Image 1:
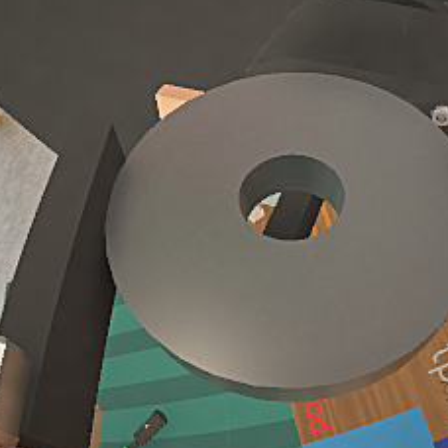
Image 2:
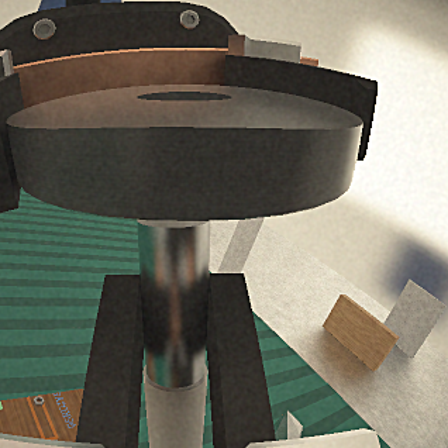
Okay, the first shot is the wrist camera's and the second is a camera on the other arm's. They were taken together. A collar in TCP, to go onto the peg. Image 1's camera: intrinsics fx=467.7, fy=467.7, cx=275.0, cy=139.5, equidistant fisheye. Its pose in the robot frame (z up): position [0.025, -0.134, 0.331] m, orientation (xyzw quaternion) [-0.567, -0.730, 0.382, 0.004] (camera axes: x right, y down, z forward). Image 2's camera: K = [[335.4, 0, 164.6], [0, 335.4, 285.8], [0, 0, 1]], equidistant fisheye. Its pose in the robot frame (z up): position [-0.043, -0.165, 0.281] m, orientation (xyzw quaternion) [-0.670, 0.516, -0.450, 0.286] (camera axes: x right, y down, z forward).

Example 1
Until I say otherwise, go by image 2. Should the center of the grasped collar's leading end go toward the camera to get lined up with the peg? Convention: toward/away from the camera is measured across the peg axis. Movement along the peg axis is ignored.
No

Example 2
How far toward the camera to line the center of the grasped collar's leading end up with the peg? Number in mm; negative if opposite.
-5.2

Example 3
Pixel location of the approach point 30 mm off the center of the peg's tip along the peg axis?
[170, 39]

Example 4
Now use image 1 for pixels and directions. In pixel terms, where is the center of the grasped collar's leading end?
[293, 229]

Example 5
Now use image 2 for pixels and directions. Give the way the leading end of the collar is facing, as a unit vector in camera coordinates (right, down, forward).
[0.03, 0.78, 0.62]

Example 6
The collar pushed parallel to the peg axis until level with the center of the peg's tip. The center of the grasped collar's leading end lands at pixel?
[185, 226]

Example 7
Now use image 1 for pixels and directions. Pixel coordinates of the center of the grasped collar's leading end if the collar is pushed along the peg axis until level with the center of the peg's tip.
[300, 252]

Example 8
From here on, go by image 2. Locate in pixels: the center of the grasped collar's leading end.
[184, 148]

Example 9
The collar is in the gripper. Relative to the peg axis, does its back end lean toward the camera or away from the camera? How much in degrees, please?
Toward, 14°

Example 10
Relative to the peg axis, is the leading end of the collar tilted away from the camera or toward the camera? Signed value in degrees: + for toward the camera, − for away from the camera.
-14

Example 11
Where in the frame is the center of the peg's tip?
[173, 218]

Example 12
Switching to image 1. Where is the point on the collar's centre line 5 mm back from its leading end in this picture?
[292, 208]

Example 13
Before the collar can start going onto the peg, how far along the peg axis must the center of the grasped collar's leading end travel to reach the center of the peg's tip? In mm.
11.7 mm

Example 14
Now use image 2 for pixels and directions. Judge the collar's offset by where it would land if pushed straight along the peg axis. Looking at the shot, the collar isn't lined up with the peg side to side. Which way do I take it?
Left

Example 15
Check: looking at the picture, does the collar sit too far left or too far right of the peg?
Too far right

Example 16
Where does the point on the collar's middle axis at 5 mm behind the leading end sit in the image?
[184, 115]

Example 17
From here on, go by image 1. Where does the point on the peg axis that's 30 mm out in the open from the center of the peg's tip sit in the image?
[274, 222]

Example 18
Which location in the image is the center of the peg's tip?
[301, 286]
